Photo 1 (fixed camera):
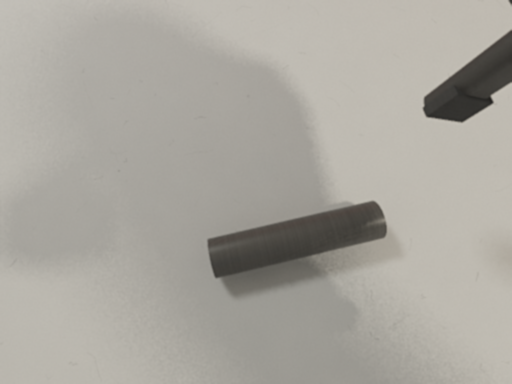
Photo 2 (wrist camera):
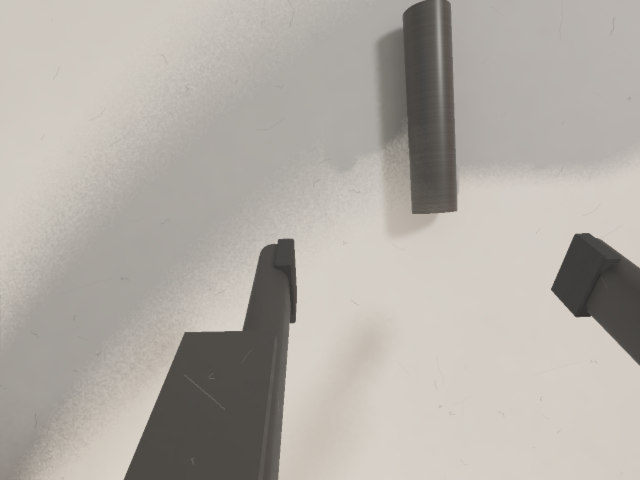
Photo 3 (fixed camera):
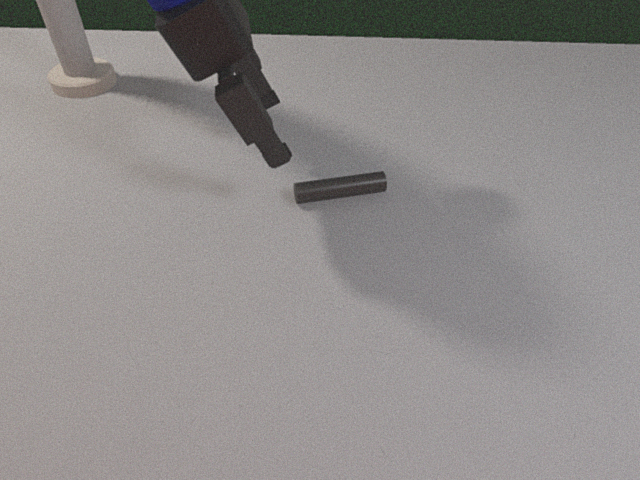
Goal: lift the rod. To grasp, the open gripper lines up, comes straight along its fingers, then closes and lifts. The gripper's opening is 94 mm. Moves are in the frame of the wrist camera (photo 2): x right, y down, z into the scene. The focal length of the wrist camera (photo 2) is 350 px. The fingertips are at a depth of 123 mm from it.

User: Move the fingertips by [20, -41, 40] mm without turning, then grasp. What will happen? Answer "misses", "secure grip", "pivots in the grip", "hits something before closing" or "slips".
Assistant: misses

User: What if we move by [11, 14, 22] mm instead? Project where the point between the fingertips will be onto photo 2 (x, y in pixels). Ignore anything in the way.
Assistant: [440, 295]

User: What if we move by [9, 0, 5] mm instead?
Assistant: [448, 264]

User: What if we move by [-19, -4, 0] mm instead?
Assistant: [376, 252]

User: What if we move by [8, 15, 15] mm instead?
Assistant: [436, 299]
